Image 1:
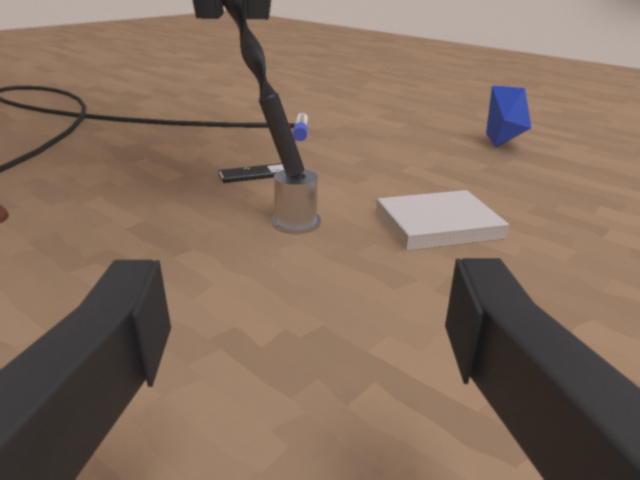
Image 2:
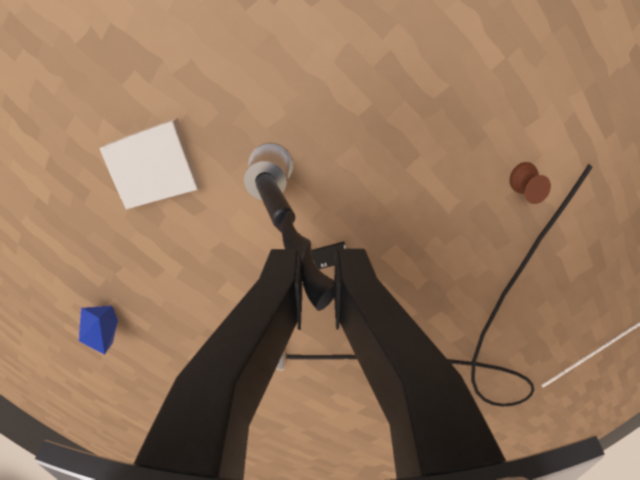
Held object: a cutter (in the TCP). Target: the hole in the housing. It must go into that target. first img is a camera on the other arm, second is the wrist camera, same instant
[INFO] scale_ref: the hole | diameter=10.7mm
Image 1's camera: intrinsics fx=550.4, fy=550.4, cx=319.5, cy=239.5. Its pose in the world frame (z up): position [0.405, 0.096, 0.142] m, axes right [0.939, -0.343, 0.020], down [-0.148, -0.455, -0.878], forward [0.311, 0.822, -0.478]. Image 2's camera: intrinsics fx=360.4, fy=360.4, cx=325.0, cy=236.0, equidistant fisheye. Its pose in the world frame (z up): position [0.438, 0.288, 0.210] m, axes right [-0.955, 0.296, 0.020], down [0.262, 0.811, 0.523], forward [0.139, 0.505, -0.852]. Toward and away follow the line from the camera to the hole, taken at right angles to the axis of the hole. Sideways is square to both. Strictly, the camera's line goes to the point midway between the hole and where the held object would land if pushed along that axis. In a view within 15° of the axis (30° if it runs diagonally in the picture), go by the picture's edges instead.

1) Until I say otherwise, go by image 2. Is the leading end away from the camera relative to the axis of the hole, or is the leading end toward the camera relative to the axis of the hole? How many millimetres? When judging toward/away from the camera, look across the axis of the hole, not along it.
toward, 0.2 mm

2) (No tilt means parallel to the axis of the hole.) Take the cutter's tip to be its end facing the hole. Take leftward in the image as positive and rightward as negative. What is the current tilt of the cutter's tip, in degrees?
18°
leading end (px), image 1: [296, 173]
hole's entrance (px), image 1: [296, 176]
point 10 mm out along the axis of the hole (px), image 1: [296, 157]
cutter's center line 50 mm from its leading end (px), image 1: [262, 79]
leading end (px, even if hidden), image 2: [264, 182]
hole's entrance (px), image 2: [265, 181]
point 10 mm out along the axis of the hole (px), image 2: [262, 189]
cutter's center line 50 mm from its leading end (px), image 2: [288, 228]
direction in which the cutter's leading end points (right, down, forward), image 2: [-0.34, -0.50, 0.79]
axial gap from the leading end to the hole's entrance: 1.5 mm
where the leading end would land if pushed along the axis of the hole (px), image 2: [265, 181]
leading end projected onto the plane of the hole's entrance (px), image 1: [296, 176]
